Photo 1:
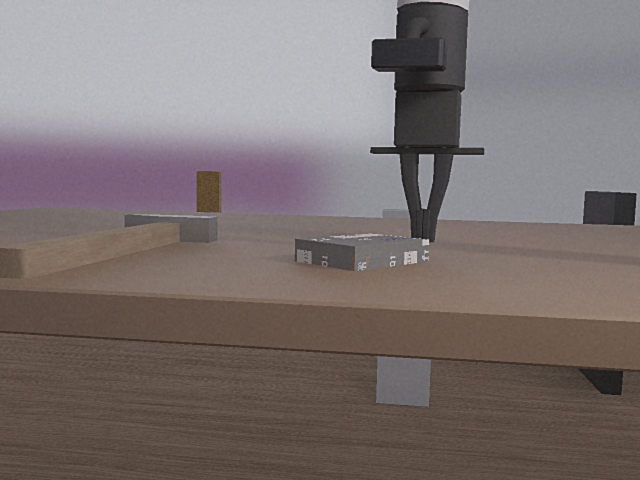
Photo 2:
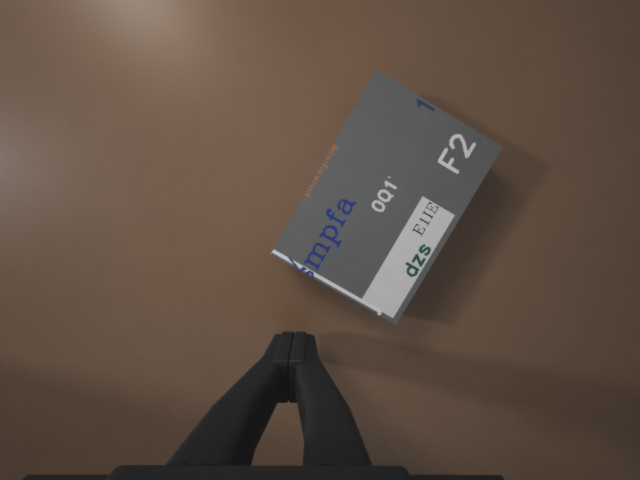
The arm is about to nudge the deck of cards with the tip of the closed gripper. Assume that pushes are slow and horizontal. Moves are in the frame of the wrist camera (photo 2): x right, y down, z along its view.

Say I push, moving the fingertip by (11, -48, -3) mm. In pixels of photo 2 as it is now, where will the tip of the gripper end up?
(315, 253)

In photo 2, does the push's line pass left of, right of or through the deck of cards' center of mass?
Left of it

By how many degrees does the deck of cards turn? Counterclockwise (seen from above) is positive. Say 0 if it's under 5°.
-8

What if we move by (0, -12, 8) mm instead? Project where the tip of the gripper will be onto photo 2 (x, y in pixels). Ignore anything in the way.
(295, 319)
